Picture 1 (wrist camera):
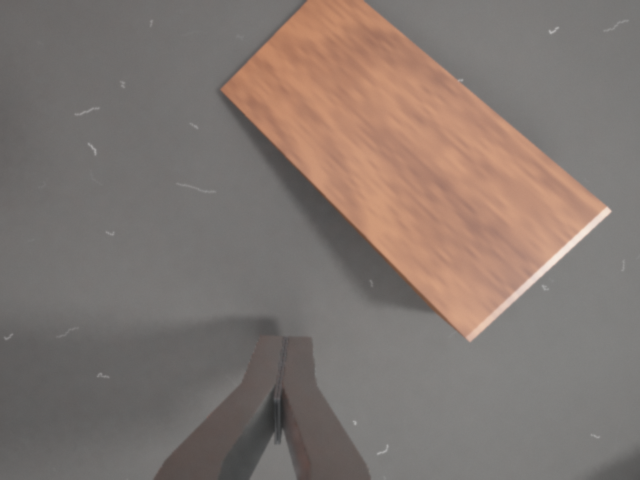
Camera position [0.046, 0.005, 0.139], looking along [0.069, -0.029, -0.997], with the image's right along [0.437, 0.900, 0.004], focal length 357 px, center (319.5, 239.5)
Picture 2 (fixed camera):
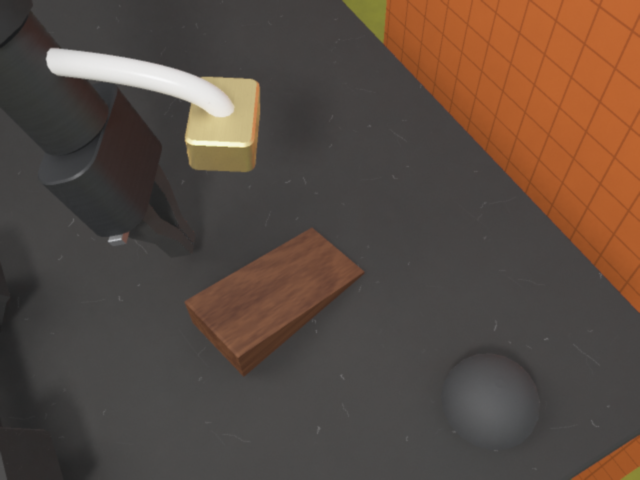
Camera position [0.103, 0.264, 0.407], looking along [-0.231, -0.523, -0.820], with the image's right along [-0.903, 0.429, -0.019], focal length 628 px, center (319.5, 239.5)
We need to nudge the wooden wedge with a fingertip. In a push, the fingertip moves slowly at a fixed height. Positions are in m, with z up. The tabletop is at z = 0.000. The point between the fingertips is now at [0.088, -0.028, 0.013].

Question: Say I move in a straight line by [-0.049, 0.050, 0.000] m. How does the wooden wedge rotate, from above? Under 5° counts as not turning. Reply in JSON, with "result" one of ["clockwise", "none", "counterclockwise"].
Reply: {"result": "clockwise"}

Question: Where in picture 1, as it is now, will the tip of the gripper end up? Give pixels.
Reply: [352, 174]

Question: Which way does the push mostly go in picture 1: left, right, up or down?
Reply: up
